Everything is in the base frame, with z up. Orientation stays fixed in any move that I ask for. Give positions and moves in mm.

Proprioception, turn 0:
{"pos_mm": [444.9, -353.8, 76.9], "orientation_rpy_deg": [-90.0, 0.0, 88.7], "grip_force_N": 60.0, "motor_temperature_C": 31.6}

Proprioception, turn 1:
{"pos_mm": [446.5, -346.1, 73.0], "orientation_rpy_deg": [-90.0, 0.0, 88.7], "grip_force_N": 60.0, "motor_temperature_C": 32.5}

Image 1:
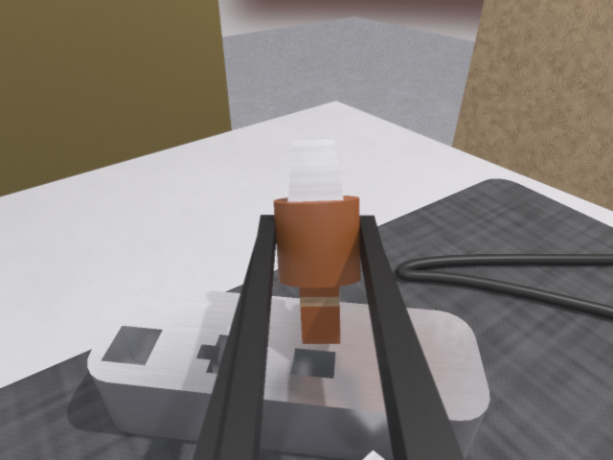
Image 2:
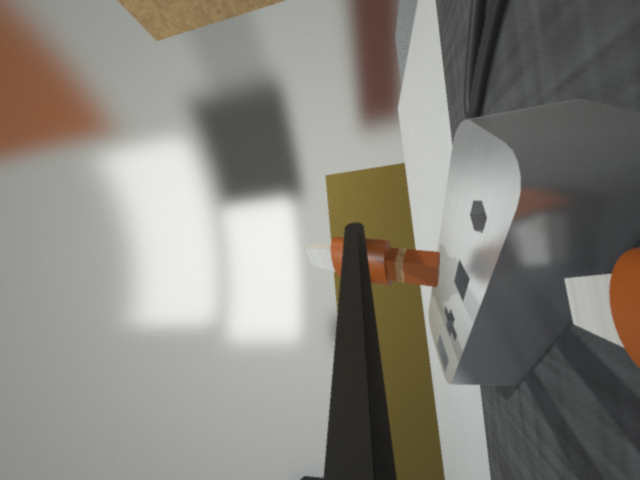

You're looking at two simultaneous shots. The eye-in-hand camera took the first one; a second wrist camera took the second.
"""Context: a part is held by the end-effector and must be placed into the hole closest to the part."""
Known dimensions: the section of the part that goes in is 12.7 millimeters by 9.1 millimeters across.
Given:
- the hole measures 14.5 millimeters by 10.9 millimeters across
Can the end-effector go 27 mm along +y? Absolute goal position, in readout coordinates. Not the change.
[446.5, -319.1, 73.0]
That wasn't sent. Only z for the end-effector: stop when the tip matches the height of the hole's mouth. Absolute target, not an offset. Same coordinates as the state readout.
[446.5, -346.1, 65.4]
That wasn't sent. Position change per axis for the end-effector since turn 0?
[1.6, 7.7, -3.9]
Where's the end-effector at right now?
[446.5, -346.1, 73.0]
